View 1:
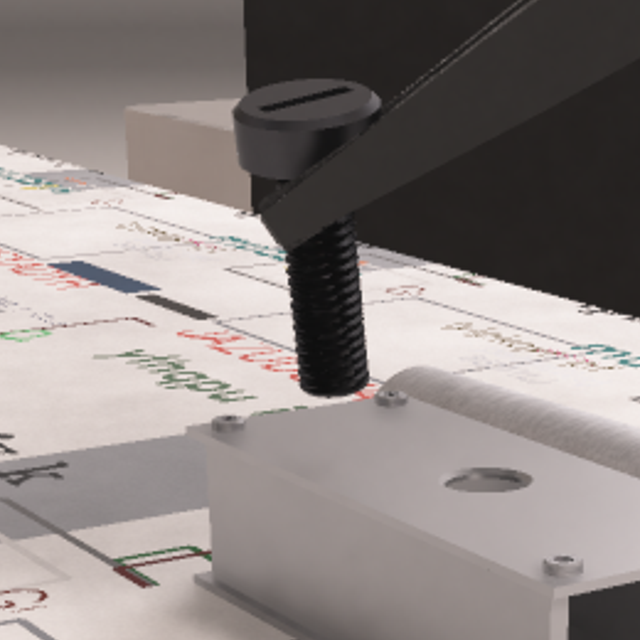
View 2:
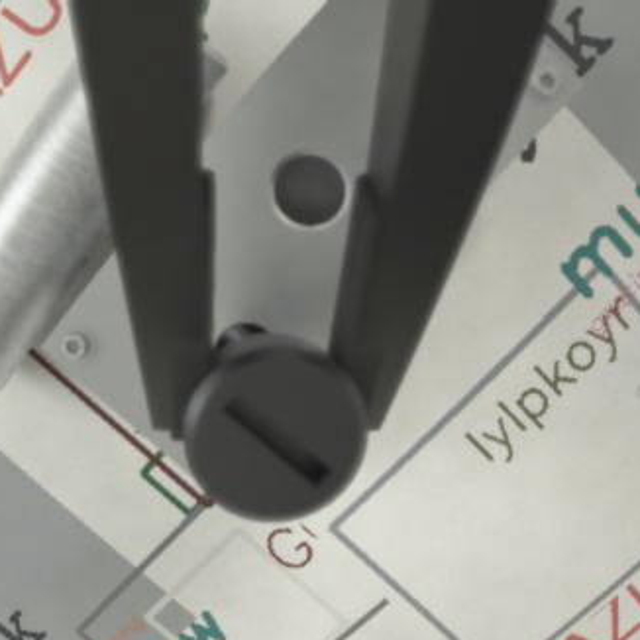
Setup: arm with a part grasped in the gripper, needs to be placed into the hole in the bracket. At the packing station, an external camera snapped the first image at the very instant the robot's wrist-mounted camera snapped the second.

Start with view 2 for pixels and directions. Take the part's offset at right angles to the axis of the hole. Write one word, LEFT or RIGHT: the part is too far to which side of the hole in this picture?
LEFT
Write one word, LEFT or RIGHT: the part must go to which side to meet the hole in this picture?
RIGHT
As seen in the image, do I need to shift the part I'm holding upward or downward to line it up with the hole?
upward
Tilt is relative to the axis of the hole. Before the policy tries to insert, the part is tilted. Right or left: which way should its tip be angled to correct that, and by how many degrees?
Right, 12 degrees
